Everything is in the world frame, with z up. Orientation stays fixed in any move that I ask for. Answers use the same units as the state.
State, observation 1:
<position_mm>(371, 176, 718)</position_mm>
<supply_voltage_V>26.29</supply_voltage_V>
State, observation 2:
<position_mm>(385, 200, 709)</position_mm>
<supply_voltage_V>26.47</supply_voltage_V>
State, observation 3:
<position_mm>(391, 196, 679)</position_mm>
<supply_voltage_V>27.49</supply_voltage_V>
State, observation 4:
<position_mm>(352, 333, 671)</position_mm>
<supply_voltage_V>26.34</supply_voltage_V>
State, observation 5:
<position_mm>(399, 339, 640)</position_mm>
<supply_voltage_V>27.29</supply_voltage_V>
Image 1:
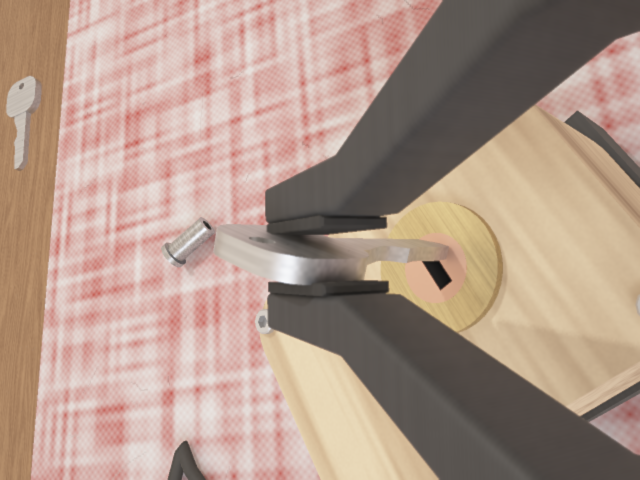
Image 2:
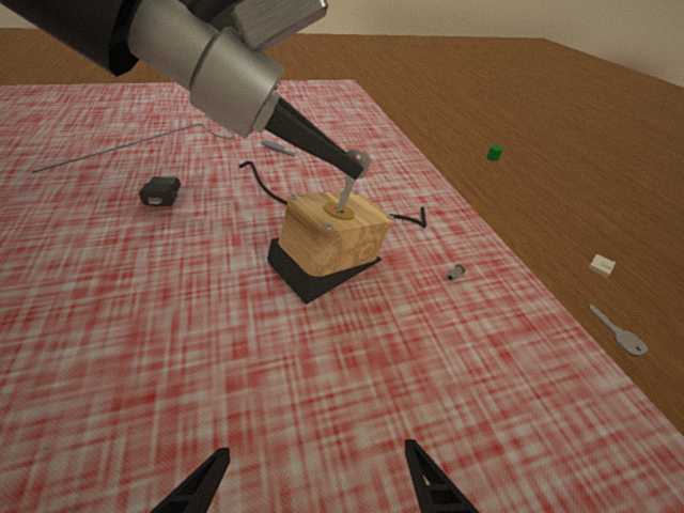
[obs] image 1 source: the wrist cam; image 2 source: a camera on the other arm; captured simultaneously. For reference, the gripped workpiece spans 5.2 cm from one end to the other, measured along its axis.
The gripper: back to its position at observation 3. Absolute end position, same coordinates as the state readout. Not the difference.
(391, 196, 679)
